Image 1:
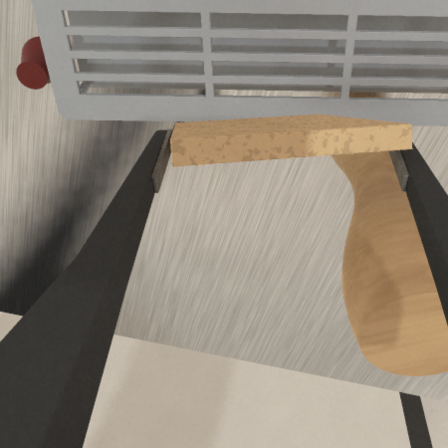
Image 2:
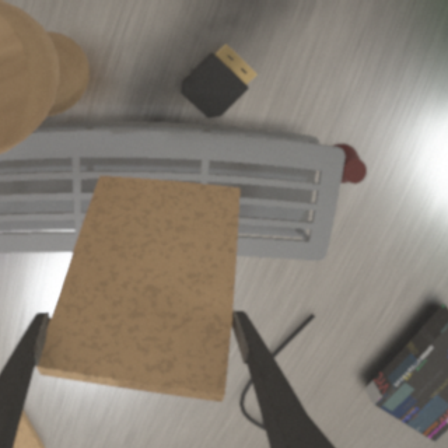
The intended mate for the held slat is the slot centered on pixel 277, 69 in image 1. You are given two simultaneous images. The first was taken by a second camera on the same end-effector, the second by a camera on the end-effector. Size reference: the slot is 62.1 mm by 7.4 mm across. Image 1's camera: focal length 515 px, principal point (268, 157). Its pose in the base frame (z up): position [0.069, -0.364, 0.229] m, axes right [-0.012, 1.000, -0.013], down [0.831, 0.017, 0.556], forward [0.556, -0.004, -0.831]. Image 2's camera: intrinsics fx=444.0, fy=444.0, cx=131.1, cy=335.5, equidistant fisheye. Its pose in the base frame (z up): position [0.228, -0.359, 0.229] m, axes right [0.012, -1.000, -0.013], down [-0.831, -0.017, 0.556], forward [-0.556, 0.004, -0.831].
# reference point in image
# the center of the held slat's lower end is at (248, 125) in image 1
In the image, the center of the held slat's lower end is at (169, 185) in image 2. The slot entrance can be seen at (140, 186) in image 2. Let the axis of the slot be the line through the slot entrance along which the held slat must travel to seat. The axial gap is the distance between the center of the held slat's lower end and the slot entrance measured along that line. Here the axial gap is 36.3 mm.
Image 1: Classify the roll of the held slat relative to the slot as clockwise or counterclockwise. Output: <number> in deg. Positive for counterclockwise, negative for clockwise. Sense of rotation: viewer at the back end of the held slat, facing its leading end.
2
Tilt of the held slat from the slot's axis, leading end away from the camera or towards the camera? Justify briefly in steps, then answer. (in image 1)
Leading end at (248, 125)
50 mm back along its center line: (267, 133)
If it were straight, that would be at (242, 198)
The difference has a component of 55.8 px towards the camera
At about 2.42 px/mm, that's 55.8 / 2.42 = 23.1 mm
Its back end leans asin(23.1 / 50) = 28° that way, so its leading end points away from the camera
Answer: away
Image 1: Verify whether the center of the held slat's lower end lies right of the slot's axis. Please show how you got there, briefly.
Leading end at (248, 125), slot at (277, 69)
Gap along the axis ≈ 36.3 mm
Pushed straight in, it lands at (252, 88)
Its miss has a component of 24.7 px left
Scale that way ≈ 2.08 px/mm
Offset = 24.7 / 2.08 = 11.9 mm
Answer: no
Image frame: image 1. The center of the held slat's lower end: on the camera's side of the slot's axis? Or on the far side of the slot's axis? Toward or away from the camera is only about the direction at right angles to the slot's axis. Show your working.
Image 1: leading end at (248, 125), slot at (277, 69)
Image 2: leading end at (169, 185), slot at (140, 186)
Let g be the gap along the axis, d the offset away from image 1's camera, and s the offset to the right in image 1
s ≈ -11.9 mm
In image 1 it looks 23.5 mm out along the axis: 0.41 g + 0.91 d + 0.05 s = 23.5
In image 2 it looks -0.1 mm out along the axis: 0.25 g - 0.97 d - 0.07 s = -0.1
Solving: g = 36.0 mm, d = 10.2 mm
Answer: far side
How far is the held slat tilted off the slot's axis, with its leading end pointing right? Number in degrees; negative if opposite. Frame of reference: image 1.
-9
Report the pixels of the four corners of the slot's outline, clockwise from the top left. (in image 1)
(212, 61), (344, 63), (342, 78), (212, 75)
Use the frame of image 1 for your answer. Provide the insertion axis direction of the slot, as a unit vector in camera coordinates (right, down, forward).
[0.01, -0.56, 0.83]
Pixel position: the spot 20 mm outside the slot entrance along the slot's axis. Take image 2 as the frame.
(140, 196)
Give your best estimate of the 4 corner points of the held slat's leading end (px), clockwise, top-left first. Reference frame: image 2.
(100, 175), (240, 187), (238, 198), (101, 186)
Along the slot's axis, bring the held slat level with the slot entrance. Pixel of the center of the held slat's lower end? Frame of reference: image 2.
(164, 168)
